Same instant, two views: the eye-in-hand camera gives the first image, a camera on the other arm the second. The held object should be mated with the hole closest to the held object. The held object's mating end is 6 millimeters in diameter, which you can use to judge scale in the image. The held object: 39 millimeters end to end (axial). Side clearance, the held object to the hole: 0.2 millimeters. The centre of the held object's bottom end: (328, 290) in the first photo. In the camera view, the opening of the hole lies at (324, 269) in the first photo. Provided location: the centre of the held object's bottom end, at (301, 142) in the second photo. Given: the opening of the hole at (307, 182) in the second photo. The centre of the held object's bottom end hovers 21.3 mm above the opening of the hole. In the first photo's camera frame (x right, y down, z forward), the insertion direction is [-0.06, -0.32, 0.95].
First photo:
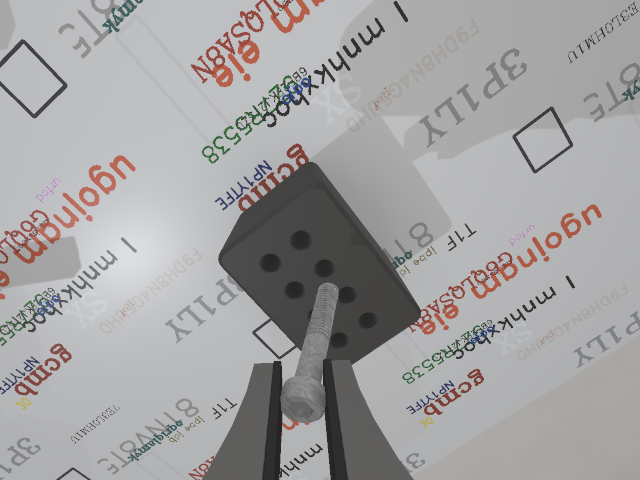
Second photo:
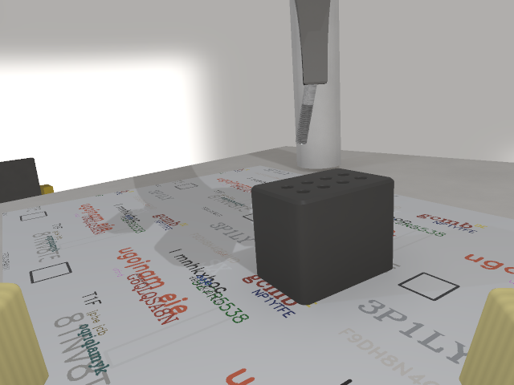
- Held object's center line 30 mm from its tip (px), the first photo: (308, 374)
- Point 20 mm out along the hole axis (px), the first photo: (329, 296)
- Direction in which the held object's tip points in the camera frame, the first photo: [0.16, -0.49, 0.86]
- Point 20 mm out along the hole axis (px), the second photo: (305, 144)
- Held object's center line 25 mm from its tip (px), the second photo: (309, 93)
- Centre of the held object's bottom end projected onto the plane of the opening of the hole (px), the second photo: (302, 182)
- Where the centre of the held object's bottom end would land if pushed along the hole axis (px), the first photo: (323, 262)
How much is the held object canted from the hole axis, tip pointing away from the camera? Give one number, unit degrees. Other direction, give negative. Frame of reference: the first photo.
-9
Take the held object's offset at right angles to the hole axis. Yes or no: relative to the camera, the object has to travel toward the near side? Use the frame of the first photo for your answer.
No
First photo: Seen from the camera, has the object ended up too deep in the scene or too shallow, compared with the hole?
Too shallow
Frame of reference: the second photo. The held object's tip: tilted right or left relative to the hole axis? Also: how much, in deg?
Left, 11 deg
